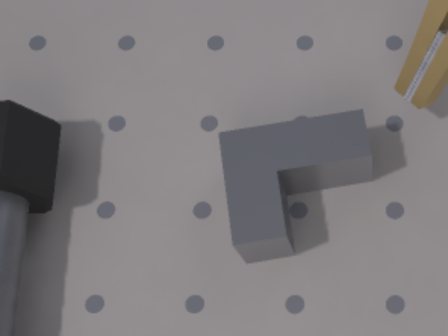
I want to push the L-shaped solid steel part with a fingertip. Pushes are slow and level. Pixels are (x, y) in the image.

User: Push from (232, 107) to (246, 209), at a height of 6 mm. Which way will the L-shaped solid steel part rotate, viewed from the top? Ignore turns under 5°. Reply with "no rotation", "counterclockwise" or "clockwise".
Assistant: counterclockwise
